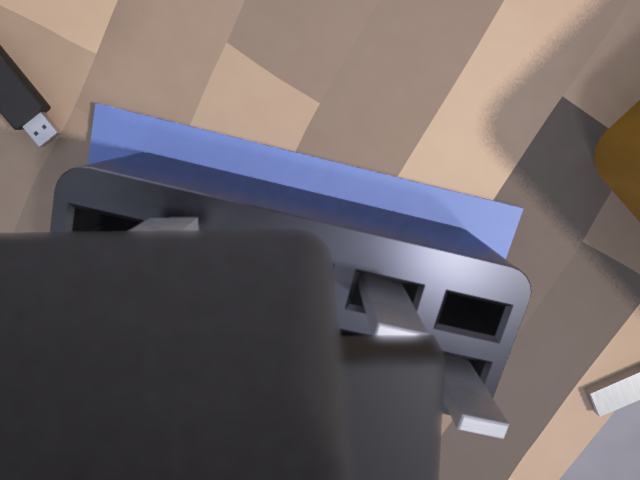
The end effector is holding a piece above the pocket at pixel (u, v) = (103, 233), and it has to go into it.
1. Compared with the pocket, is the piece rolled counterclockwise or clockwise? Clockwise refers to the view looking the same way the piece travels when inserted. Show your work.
Across its tip, its midline runs from (174, 219) to (175, 231)
Matched to the pocket, that would run from (176, 219) to (173, 231)
So it's rolled about 14° counterclockwise
Answer: counterclockwise
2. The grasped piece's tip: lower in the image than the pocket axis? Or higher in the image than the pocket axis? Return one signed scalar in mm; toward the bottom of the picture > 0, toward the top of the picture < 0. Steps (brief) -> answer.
Tip at (175, 225), pocket at (103, 233)
Gap along the axis ≈ 6.6 mm
Pushed straight in, it lands at (179, 221)
Its miss has a component of 11.5 px toward the top of the picture
Scale that way ≈ 2.63 px/mm
Offset = 11.5 / 2.63 = 4.4 mm
Answer: -4.4
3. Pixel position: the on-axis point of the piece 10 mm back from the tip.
(167, 231)
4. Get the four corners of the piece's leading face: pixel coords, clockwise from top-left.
(152, 219), (196, 218), (197, 231), (153, 232)
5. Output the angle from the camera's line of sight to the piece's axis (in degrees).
19
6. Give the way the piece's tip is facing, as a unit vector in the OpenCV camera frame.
[-0.02, -0.23, 0.97]
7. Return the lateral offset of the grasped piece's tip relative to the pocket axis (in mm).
29.0
